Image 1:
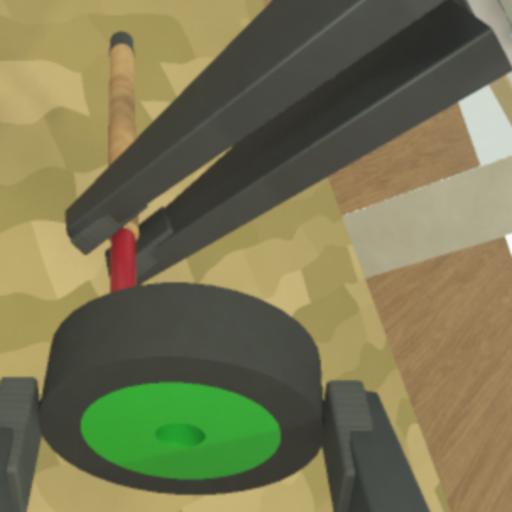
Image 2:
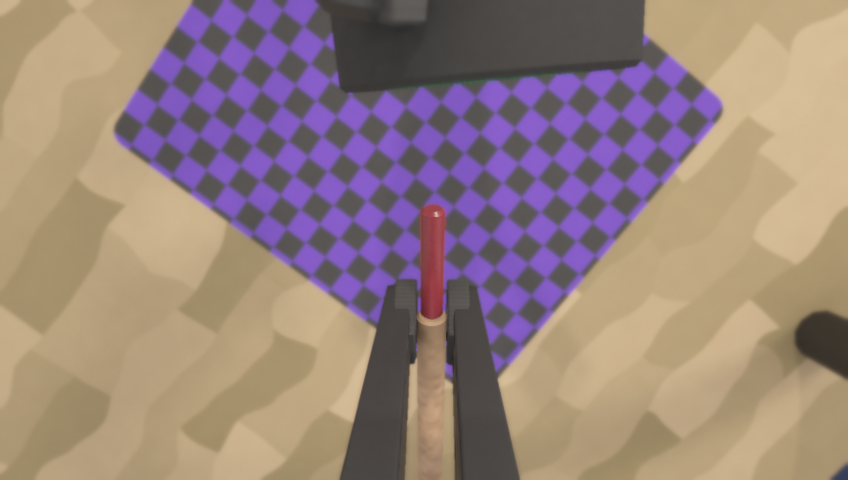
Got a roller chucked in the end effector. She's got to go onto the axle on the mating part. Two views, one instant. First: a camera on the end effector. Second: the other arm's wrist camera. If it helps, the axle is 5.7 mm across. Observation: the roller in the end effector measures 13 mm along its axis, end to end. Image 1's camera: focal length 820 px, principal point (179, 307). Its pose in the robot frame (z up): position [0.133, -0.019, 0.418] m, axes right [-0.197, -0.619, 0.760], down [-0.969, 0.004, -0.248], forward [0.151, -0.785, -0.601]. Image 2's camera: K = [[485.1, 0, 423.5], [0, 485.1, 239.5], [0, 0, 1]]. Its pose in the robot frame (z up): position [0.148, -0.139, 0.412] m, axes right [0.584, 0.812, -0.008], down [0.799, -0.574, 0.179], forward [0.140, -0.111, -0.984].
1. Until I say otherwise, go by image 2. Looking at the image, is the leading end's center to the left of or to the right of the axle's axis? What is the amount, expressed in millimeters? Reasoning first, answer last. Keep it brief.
Leading end at (484, 80), axle at (432, 207)
Gap along the axis ≈ 31.2 mm
Pushed straight on, it lands at (474, 254)
Its miss has a component of 42.8 px to the right
Scale that way ≈ 4.92 px/mm
Offset = 42.8 / 4.92 = 8.7 mm
=> 8.7 mm right
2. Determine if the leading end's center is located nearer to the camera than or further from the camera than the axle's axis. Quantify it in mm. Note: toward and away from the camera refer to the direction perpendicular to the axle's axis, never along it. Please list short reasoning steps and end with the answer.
Image 2: leading end at (484, 80), axle at (432, 207)
Image 1: leading end at (184, 363), axle at (123, 319)
Let g be the gap along the axis, d the offset away from image 2's camera, and s the offset to the right in image 2
s ≈ 8.7 mm
In image 2 it looks 19.6 mm out along the axis: 0.9 g + 0.43 d - 0.02 s = 19.6
In image 1 it looks 10.1 mm across the axis (right is positive): -0.8 d - 0.61 s = 10.1
Solving: g = 31.2 mm, d = -19.3 mm
=> 19.3 mm nearer
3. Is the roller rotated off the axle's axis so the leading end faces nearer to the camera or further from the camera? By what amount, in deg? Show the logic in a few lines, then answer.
If it were straight, the roller would be seen about 79° from end-on
It's seen about 90° from end-on
Its back end leans 90 - 79 = 11° further from the camera, so its leading end points nearer to the camera
=> 11° nearer
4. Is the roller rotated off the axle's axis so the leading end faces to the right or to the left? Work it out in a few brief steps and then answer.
Leading end at (484, 80)
10 mm back along its center line: (481, 10)
If it were straight, that would be at (489, 9)
The difference has a component of 6.9 px to the left
At about 6.88 px/mm, that's 6.9 / 6.88 = 1.0 mm
Its back end leans asin(1.0 / 10) = 6° that way, so its leading end points to the right
=> right
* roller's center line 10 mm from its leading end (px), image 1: (181, 416)
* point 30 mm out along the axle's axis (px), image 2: (434, 65)
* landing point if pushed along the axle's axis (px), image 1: (175, 248)
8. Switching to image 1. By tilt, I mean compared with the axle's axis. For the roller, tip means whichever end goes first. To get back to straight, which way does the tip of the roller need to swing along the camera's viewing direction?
Away from the camera
